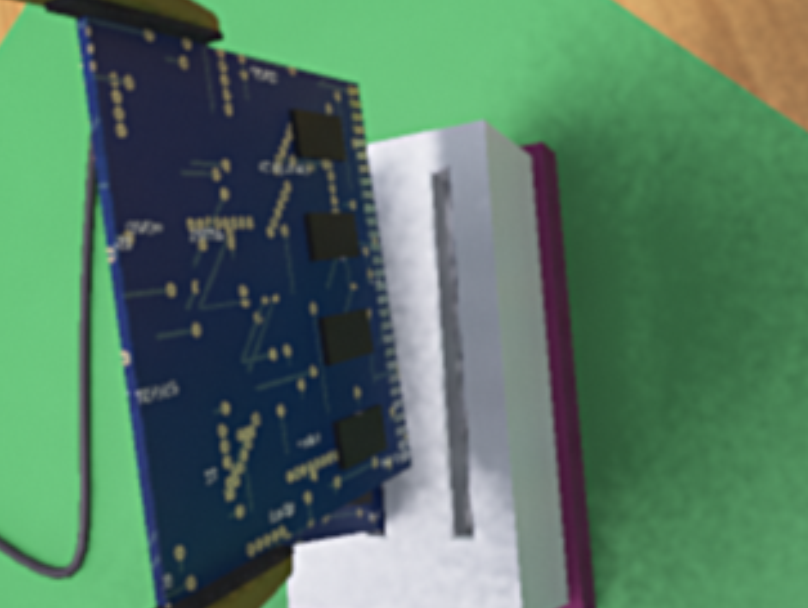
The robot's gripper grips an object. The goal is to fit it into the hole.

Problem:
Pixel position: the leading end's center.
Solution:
(381, 274)
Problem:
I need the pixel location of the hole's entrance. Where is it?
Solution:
(449, 347)
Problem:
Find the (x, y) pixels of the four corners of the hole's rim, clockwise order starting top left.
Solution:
(429, 172), (447, 169), (472, 537), (452, 537)
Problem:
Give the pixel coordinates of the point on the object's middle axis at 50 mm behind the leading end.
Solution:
(191, 301)
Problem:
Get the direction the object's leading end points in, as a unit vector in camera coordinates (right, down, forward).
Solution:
[0.52, -0.06, 0.85]
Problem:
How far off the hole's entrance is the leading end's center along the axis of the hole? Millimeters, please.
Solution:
18 mm
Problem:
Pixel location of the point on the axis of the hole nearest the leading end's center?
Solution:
(403, 338)
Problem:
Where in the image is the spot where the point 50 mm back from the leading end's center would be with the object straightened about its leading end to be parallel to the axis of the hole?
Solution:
(184, 211)
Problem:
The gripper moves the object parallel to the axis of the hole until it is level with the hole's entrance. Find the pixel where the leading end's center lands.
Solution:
(428, 290)
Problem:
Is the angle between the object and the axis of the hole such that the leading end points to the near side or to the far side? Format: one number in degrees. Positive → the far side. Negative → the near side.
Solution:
4
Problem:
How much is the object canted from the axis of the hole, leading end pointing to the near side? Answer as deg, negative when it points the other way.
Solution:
-4
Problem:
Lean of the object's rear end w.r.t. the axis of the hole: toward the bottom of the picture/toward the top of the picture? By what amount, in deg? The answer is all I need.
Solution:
down, 11°
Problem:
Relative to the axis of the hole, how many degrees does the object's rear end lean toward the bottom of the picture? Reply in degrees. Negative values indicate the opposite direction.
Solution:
11
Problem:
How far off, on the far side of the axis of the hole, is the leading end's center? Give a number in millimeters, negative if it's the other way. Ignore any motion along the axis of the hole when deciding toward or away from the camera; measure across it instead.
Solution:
6
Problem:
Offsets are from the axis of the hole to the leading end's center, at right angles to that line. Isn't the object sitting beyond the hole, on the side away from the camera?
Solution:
Yes
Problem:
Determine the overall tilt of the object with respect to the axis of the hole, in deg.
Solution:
12°
